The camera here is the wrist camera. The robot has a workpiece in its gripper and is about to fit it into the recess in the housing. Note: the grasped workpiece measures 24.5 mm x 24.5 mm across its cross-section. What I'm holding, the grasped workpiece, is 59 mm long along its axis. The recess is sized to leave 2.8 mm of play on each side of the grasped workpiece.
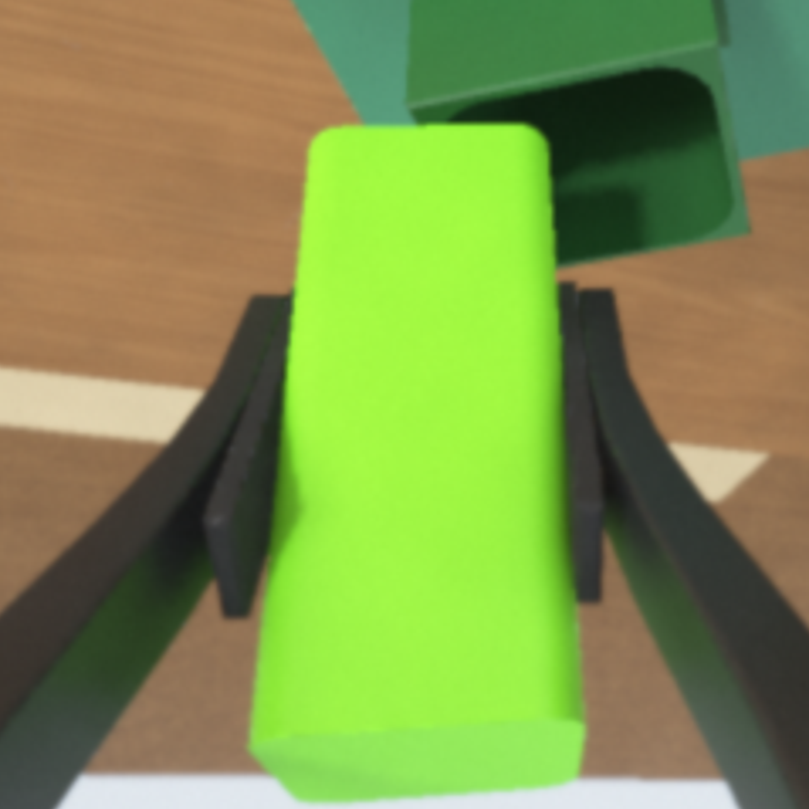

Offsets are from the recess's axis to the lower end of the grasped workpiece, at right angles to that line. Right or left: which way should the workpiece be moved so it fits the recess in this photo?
right

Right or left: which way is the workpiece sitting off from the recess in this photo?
left

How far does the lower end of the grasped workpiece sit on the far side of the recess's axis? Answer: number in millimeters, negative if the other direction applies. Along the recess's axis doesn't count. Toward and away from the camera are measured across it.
-0.1

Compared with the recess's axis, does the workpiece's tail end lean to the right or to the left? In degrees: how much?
1° right

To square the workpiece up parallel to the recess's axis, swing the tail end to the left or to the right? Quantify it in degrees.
1° left

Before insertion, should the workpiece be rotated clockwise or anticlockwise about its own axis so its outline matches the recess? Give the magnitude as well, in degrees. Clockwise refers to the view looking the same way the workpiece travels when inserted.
15° anticlockwise
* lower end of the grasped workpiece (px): [436, 202]
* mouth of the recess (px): [594, 177]
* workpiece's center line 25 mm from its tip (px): [433, 399]
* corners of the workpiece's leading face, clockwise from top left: [304, 128], [547, 123], [545, 265], [340, 271]
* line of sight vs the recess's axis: 49°
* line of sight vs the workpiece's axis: 50°
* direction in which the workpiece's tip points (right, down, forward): [-0.08, -0.82, 0.57]
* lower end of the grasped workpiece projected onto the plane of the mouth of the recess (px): [436, 179]
